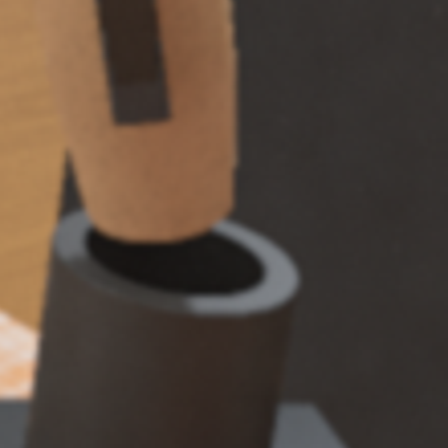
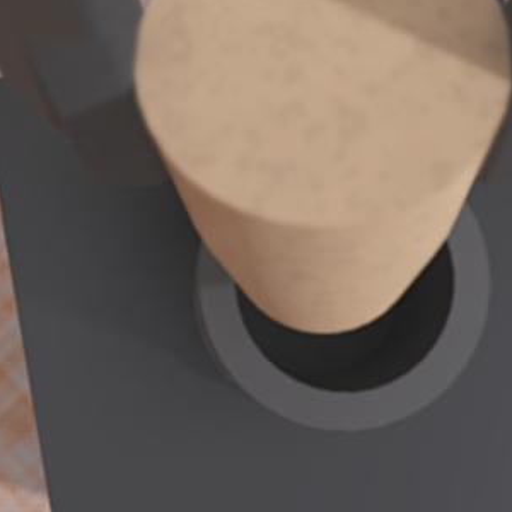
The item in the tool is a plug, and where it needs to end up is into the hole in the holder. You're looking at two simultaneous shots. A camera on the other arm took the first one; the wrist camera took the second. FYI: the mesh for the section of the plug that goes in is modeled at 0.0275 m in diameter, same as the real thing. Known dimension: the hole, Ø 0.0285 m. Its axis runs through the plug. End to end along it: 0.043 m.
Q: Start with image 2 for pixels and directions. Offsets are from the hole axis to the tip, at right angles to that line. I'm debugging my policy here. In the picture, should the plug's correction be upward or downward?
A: Downward

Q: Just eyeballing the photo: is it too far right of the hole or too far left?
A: It's too far left.

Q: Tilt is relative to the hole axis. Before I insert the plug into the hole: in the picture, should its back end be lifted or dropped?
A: Dropped

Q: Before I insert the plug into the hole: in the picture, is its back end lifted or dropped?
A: Lifted

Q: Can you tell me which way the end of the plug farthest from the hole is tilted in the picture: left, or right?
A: Left

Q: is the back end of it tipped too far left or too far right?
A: left

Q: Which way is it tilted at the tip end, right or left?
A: right
